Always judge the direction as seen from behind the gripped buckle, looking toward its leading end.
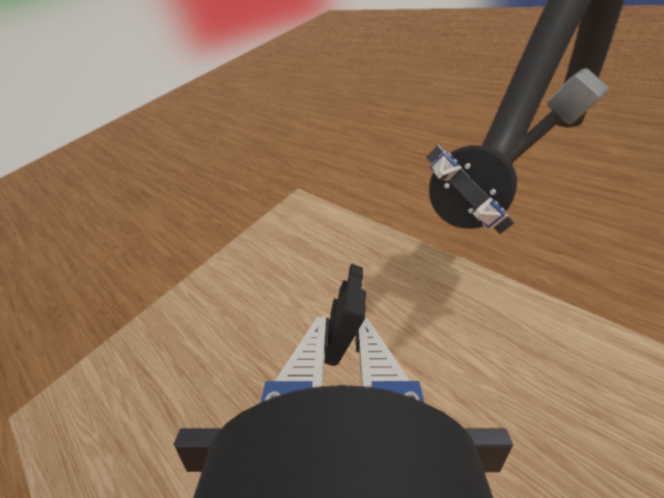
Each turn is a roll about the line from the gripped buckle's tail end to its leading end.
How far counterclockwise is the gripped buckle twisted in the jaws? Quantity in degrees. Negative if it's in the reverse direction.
-21
